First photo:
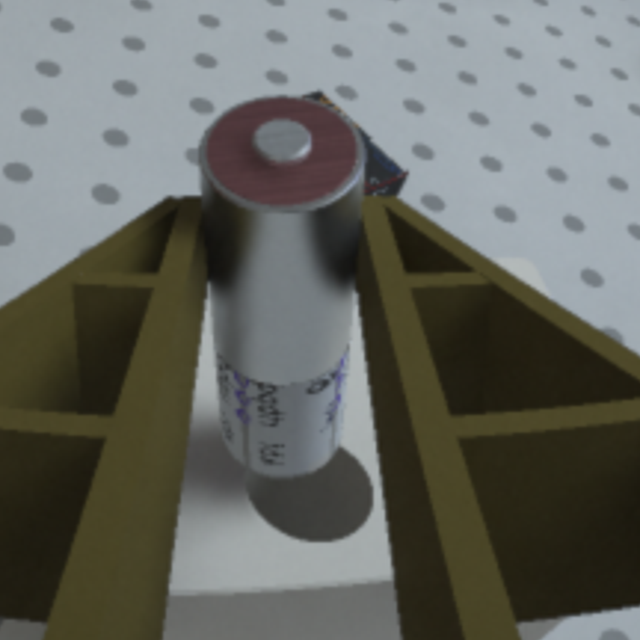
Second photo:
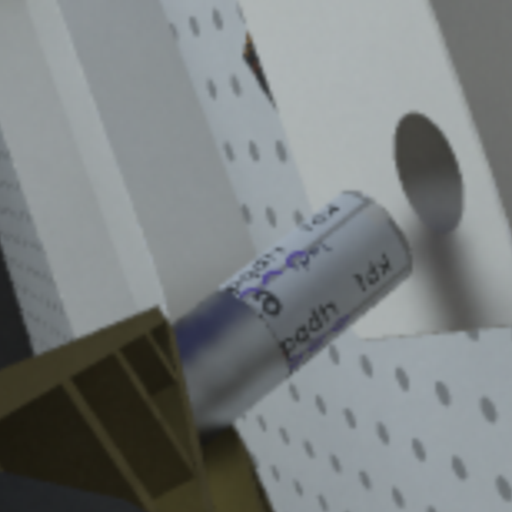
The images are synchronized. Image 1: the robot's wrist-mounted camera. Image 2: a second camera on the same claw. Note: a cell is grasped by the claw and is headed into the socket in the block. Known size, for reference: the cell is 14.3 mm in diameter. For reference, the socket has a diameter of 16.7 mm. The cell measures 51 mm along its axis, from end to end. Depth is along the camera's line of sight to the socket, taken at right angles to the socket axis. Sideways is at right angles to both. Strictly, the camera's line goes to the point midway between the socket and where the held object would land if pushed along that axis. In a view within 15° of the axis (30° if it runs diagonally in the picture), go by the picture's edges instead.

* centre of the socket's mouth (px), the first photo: (310, 486)
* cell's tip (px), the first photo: (281, 429)
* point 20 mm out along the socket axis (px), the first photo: (363, 400)
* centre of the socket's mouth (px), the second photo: (427, 173)
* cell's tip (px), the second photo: (376, 234)
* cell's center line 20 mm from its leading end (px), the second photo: (265, 323)
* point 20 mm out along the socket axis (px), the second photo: (296, 218)
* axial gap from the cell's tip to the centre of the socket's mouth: 8 mm
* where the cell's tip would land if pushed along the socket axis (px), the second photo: (427, 215)
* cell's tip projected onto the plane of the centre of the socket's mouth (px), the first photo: (263, 463)

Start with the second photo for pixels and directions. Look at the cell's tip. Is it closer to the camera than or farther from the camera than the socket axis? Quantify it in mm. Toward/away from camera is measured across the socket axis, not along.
4 mm farther

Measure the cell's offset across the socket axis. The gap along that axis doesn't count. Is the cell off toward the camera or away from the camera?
away from the camera

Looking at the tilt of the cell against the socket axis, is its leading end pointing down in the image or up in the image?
up

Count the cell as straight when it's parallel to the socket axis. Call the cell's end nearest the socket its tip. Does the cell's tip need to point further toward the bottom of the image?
Yes

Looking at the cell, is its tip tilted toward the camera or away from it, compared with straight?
away

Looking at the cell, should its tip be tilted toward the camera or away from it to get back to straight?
toward

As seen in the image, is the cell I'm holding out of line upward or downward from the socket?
downward

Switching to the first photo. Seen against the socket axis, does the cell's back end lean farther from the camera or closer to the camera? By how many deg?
12 degrees closer
